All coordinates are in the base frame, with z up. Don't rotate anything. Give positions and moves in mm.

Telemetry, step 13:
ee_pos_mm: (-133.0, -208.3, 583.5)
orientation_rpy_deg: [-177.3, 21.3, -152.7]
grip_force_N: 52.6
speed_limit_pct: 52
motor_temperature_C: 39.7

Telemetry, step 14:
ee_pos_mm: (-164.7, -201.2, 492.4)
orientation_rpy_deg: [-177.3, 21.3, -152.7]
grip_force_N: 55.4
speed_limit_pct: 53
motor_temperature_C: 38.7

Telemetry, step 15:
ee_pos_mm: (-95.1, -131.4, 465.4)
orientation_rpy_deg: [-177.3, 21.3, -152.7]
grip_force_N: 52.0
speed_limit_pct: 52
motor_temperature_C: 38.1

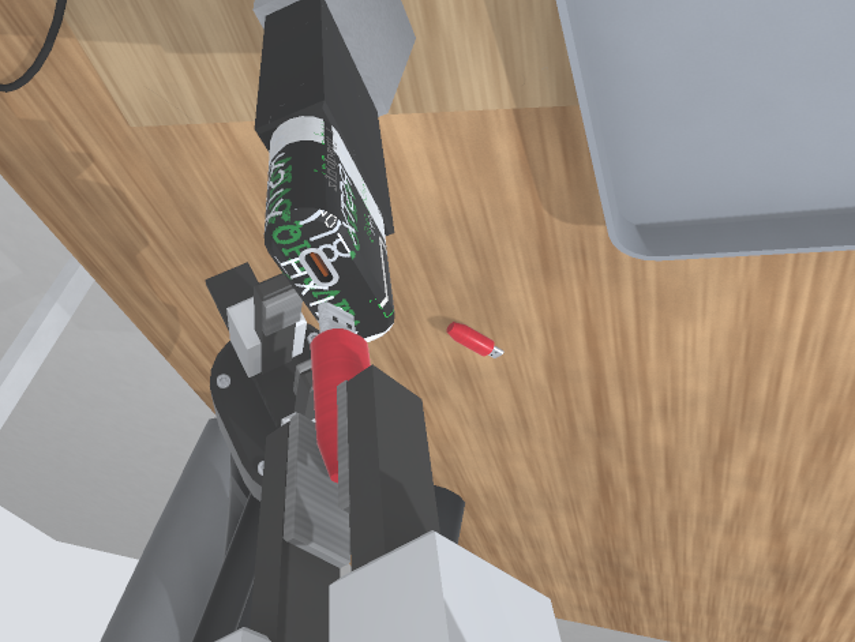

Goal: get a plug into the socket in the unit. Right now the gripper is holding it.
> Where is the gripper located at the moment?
(-95.1, -131.4, 465.4)
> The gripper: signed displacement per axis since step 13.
(37.9, 76.9, -118.1)
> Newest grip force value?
52.0 N
